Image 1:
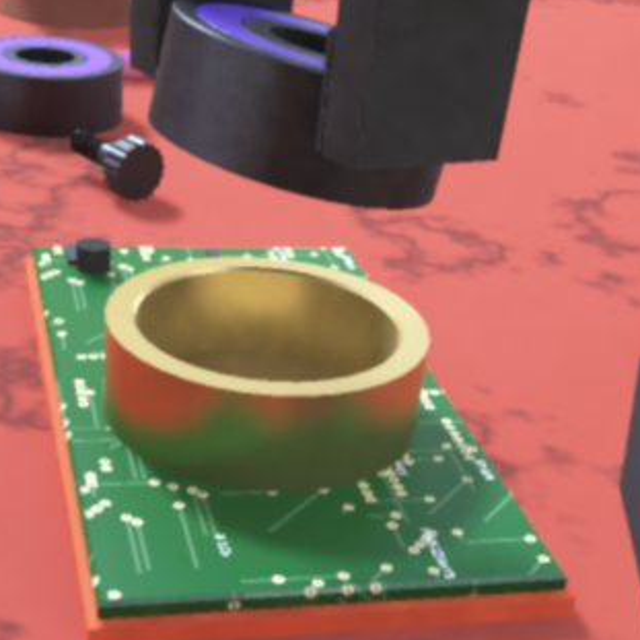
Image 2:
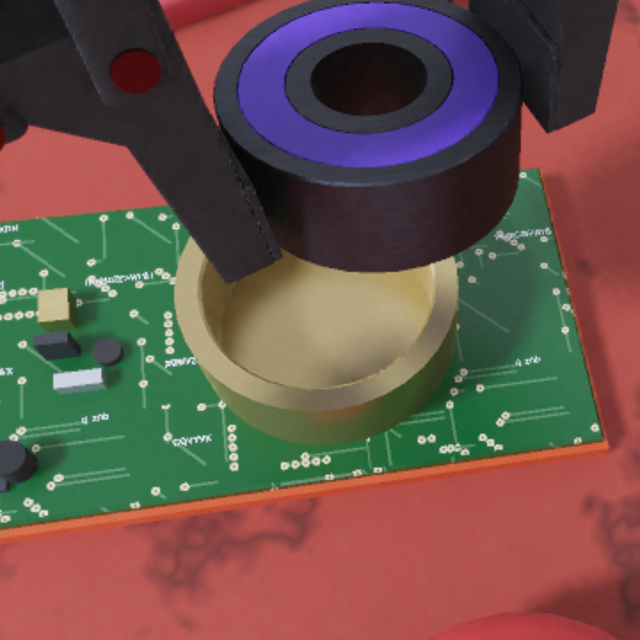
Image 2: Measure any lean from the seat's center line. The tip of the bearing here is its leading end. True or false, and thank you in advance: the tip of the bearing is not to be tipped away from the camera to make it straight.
False
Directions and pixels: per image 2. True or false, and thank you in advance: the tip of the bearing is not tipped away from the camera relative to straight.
True
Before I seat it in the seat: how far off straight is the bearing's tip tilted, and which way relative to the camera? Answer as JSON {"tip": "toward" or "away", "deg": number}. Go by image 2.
{"tip": "toward", "deg": 10.7}
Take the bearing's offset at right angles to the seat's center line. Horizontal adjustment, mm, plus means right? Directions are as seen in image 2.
-13.6 mm
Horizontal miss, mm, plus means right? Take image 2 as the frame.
13.6 mm
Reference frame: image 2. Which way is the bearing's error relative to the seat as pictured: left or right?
Right
